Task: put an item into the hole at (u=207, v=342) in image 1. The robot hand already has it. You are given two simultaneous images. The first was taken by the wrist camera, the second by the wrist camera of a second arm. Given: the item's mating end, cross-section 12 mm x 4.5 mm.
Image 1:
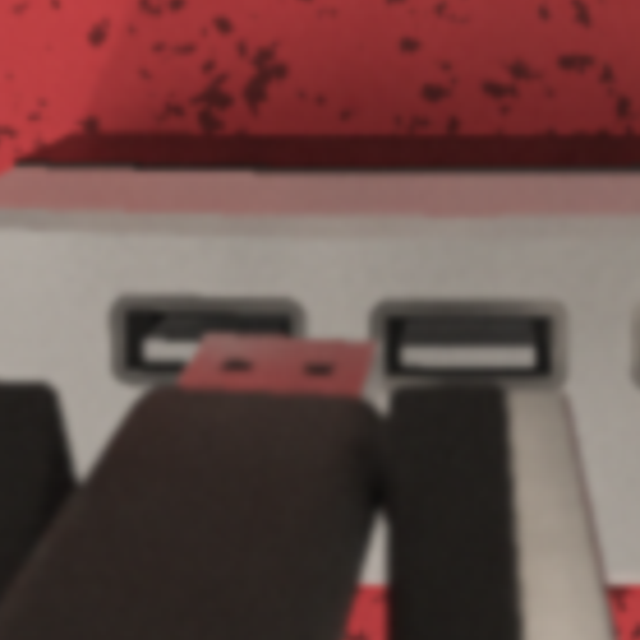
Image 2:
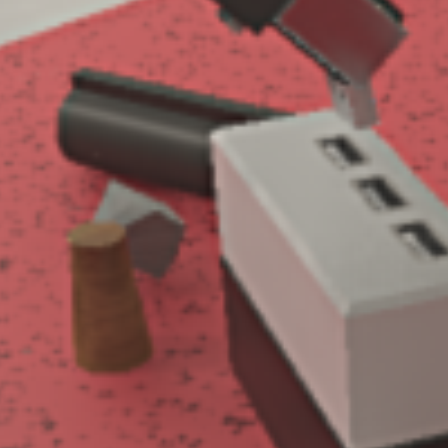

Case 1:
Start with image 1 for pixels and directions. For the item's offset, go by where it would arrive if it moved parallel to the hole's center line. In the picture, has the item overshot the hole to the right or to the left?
It has overshot to the right.
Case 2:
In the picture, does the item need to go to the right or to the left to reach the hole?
It needs to go to the left.
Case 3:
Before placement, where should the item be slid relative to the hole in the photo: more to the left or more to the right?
It should be slid more to the left.
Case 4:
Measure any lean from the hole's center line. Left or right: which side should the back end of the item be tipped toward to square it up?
Right
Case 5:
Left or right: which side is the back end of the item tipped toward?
Left
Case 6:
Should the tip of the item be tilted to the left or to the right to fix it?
The tip should be tilted to the left.
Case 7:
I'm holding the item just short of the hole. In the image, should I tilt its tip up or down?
Down
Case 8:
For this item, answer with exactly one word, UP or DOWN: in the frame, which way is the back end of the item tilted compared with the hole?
DOWN
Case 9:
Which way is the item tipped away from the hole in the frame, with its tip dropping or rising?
rising
